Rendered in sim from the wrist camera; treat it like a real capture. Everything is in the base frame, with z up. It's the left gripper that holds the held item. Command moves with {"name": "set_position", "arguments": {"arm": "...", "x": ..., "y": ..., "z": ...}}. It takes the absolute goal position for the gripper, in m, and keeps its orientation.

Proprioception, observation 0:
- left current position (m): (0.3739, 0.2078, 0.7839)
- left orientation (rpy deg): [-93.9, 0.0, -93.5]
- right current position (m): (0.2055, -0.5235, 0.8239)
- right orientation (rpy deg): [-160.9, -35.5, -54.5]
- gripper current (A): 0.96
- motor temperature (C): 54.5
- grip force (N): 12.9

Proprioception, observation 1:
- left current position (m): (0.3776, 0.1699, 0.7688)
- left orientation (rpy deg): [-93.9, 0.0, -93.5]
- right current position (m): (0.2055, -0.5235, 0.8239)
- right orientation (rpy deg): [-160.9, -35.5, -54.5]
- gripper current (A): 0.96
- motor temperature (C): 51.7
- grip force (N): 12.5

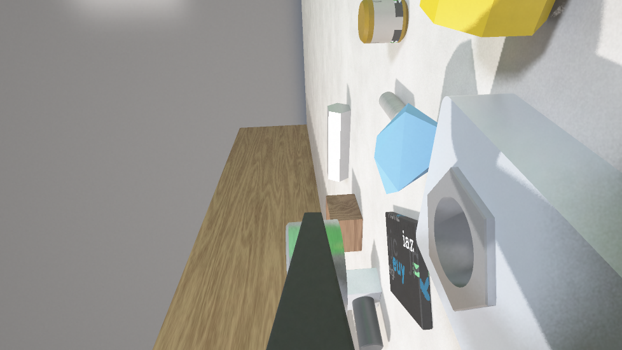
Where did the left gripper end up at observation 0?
(0.3739, 0.2078, 0.7839)
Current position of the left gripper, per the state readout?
(0.3776, 0.1699, 0.7688)
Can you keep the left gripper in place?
{"name": "set_position", "arguments": {"arm": "left", "x": 0.3776, "y": 0.1699, "z": 0.7688}}
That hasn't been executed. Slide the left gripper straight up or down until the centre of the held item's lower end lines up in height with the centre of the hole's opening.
{"name": "set_position", "arguments": {"arm": "left", "x": 0.3776, "y": 0.1699, "z": 0.7350}}
